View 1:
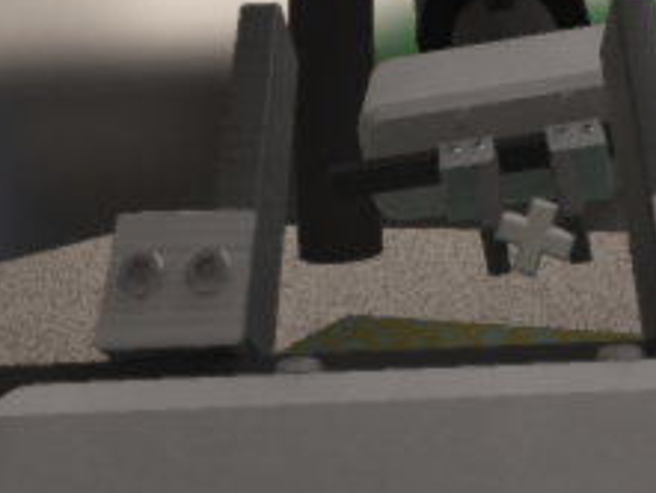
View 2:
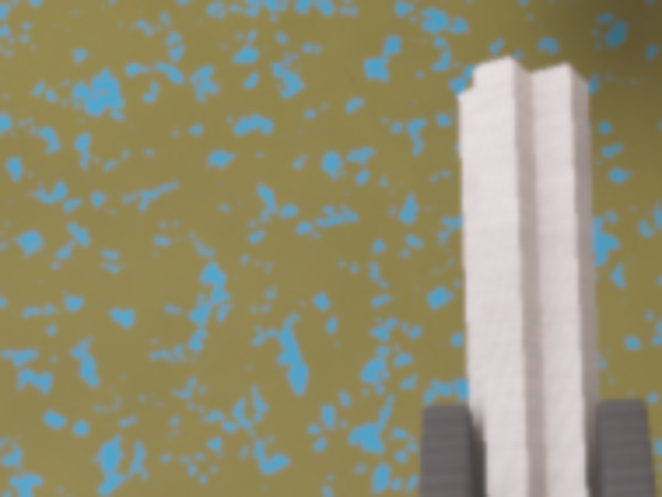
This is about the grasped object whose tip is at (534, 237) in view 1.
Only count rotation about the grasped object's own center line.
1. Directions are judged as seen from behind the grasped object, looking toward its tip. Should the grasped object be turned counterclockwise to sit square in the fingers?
no
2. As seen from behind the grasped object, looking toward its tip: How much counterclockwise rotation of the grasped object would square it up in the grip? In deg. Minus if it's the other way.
-27
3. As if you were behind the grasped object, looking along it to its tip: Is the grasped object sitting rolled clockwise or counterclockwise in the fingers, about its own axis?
counterclockwise
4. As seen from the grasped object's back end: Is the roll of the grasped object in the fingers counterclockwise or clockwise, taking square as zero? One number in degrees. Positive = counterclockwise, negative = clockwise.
+27
